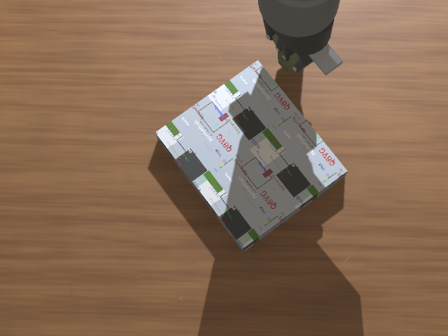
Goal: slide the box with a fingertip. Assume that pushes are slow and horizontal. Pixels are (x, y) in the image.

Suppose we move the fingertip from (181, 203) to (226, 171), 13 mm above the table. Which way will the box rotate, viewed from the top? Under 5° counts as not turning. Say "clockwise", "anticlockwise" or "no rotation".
no rotation
